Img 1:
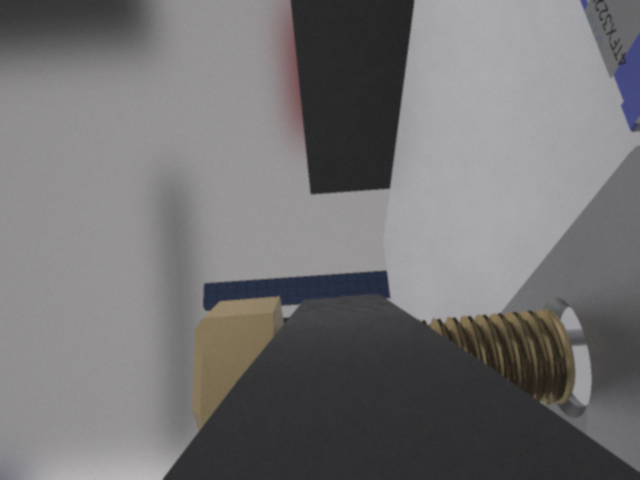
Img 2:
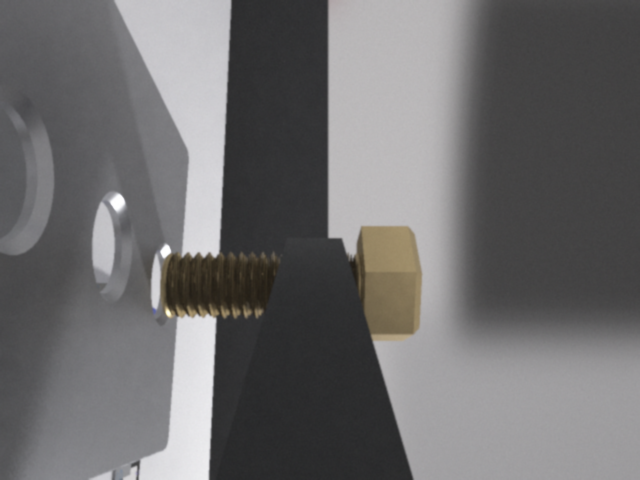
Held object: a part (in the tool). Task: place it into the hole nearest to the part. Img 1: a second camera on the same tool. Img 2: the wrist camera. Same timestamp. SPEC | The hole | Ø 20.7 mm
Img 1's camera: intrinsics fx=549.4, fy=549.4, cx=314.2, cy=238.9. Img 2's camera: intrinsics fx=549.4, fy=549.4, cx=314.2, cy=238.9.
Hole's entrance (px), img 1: (562, 356)
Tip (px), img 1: (555, 355)
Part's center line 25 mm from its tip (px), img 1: (435, 364)
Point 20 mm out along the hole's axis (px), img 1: (466, 362)
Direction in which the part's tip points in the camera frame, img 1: [1.00, -0.08, -0.02]
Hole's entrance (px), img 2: (163, 284)
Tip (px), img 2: (168, 285)
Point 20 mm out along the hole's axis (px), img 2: (230, 284)
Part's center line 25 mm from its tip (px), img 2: (252, 285)
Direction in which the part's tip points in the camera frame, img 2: [-1.00, 0.00, 0.00]
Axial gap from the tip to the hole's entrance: 2 mm
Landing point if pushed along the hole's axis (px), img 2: (163, 285)
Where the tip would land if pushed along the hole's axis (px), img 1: (562, 354)

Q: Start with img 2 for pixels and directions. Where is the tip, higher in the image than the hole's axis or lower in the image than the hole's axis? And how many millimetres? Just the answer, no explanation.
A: 0 mm

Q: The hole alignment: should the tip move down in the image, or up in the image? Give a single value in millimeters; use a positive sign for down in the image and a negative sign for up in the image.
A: 0

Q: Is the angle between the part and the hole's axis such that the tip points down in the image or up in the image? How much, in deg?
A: 0°

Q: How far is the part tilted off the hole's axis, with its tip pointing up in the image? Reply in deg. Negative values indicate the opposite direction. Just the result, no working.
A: 0

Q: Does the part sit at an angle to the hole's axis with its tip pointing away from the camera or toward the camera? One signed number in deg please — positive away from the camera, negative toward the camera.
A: 1

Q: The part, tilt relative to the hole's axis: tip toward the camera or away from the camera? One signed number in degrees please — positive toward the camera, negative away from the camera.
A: -1

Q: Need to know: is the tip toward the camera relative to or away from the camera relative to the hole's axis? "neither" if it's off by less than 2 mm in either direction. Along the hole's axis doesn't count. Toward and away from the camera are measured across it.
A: neither
